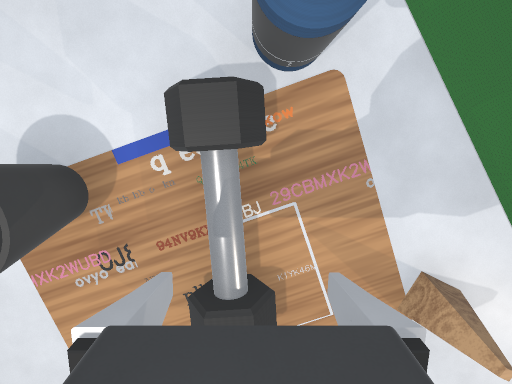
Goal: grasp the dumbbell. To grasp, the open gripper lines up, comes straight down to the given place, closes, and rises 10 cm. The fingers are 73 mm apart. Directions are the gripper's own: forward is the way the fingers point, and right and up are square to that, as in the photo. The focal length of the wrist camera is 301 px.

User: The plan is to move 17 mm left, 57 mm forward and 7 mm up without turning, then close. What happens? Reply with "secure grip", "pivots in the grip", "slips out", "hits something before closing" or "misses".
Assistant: slips out
